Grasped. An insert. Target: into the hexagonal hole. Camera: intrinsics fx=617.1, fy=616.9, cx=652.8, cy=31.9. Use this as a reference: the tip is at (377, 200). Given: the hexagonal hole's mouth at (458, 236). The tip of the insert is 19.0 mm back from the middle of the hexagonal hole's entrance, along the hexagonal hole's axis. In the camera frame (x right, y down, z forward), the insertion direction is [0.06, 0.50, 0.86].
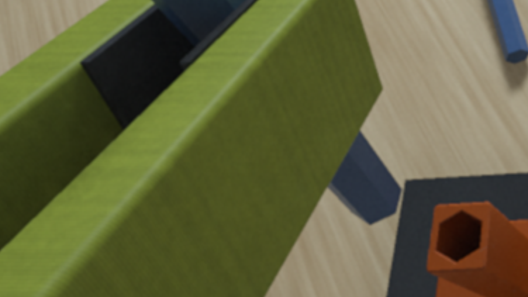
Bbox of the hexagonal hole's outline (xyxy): [435, 211, 481, 261]
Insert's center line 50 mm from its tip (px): (253, 49)
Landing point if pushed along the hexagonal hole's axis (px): (415, 223)
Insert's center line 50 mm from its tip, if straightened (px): (197, 93)
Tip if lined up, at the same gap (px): (425, 214)
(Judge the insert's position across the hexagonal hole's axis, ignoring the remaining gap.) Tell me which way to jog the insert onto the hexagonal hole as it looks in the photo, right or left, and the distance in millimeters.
Right, 10 millimeters
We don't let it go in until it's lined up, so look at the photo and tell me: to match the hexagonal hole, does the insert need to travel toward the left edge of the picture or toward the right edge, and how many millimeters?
Toward the right edge, 10 mm
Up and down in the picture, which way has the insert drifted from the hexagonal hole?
Up
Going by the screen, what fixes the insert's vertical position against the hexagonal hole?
Bring it lower
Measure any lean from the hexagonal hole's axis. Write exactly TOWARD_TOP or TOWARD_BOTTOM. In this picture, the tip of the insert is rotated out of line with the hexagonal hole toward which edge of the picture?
TOWARD_BOTTOM
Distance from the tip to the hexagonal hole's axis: 11 mm
